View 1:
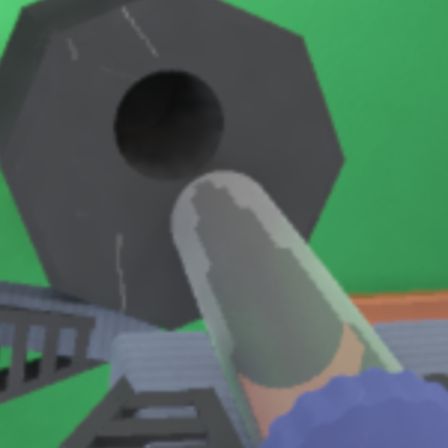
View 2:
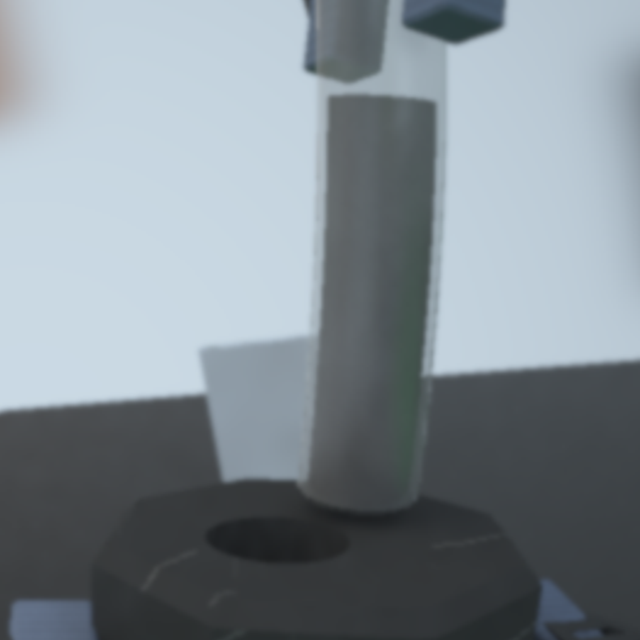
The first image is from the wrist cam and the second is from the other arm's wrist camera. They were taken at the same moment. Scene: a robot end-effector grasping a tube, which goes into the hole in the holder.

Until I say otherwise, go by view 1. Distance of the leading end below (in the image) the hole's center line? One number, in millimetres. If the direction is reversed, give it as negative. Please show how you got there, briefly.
Leading end at [221, 220], hole at [169, 125]
Gap along the axis ≈ 2.1 mm
Pushed straight in, it lands at [218, 216]
Its miss has a component of 91.5 px toward the bottom of the picture
Scale that way ≈ 6.23 px/mm
Offset = 91.5 / 6.23 = 14.7 mm
=> 14.7
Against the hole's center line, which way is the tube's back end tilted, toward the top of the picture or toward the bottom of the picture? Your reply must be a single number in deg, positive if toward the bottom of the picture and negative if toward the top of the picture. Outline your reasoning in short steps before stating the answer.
Leading end at [221, 220]
50 mm back along its center line: [283, 330]
If it were straight, that would be at [324, 330]
The difference has a component of 1.4 px toward the top of the picture
At about 8.25 px/mm, that's 1.4 / 8.25 = 0.2 mm
Its back end leans asin(0.2 / 50) = 0° that way
=> 0
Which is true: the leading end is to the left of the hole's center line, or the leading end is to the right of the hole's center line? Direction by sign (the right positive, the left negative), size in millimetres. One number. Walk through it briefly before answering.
Leading end at [221, 220], hole at [169, 125]
Gap along the axis ≈ 2.1 mm
Pushed straight in, it lands at [218, 216]
Its miss has a component of 53.1 px to the right
Scale that way ≈ 6.15 px/mm
Offset = 53.1 / 6.15 = 8.6 mm
=> 8.6
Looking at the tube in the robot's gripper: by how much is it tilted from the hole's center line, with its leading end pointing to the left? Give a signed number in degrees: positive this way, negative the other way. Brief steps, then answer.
Leading end at [221, 220]
50 mm back along its center line: [283, 330]
If it were straight, that would be at [324, 330]
The difference has a component of 40.8 px to the left
At about 8.2 px/mm, that's 40.8 / 8.2 = 5.0 mm
Its back end leans asin(5.0 / 50) = 6° that way, so its leading end points to the right
=> -6
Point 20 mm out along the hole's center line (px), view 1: [198, 150]
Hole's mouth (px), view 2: [277, 538]
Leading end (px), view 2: [356, 495]
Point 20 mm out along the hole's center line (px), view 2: [285, 371]
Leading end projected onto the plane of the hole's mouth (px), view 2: [355, 510]
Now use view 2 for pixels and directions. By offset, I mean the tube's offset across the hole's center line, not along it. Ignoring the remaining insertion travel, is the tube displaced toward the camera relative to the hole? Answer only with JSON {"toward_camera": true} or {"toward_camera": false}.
{"toward_camera": false}
